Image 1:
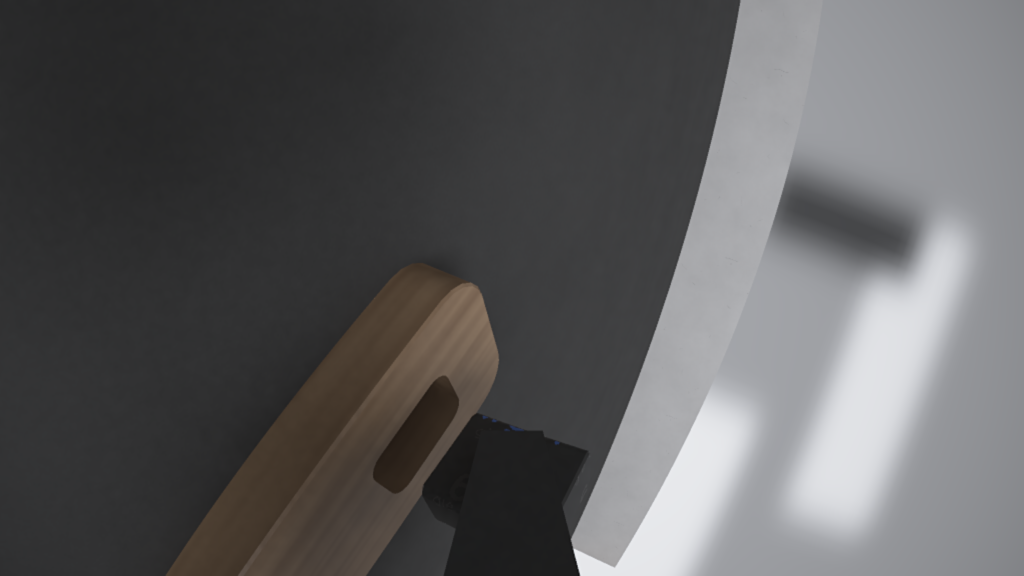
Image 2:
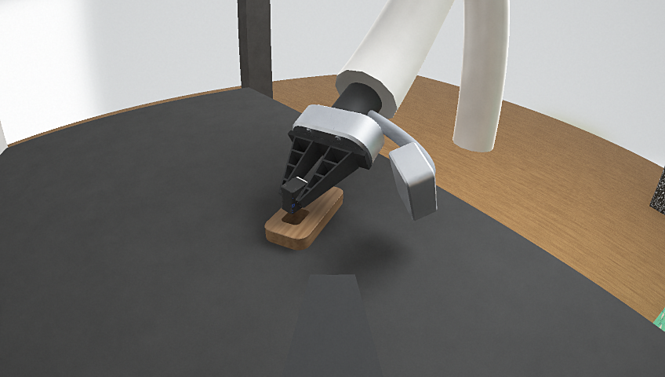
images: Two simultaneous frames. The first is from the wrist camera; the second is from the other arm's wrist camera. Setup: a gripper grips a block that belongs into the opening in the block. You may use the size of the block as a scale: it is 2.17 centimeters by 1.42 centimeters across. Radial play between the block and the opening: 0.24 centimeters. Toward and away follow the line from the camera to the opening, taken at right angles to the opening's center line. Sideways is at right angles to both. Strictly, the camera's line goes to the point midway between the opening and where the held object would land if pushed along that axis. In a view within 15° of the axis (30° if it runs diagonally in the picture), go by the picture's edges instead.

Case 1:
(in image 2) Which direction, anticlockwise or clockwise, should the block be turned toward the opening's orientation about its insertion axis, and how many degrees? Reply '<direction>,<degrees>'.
anticlockwise,13

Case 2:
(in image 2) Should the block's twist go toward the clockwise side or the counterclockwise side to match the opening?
counterclockwise

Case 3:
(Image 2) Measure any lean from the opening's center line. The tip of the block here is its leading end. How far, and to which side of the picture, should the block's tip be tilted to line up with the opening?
3° to the right

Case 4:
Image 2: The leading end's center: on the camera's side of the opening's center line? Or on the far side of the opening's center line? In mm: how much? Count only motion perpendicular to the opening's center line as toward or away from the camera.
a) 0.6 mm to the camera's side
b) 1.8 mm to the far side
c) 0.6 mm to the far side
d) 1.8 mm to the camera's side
b

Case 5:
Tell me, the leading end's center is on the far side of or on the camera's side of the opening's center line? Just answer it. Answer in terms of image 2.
Far side

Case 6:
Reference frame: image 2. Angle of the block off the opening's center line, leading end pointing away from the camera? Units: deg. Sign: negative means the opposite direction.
8

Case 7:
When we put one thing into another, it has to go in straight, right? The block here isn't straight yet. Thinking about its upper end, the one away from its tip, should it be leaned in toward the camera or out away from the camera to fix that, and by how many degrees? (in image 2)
Out away from the camera, 8 degrees.
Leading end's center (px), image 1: [455, 466]
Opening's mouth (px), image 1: [419, 437]
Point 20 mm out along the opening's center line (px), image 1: [499, 483]
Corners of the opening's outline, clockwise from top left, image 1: [443, 367], [462, 405], [399, 497], [366, 475]
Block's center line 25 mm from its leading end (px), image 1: [568, 510]
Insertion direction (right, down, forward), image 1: [-0.86, -0.34, 0.39]
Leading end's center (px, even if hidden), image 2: [294, 206]
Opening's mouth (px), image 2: [295, 215]
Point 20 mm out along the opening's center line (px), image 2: [294, 197]
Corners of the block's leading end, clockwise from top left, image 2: [281, 208], [296, 198], [306, 204], [291, 214]
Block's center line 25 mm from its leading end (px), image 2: [294, 184]
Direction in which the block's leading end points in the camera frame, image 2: [-0.08, 0.80, 0.60]
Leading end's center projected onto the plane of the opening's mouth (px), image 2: [294, 214]
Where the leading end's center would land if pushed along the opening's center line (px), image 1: [418, 443]

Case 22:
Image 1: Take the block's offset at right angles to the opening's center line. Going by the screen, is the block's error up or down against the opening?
The error is down on the screen.

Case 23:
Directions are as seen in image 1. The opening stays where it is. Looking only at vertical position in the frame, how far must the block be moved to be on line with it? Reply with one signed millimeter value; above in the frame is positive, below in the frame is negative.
+1.3 mm
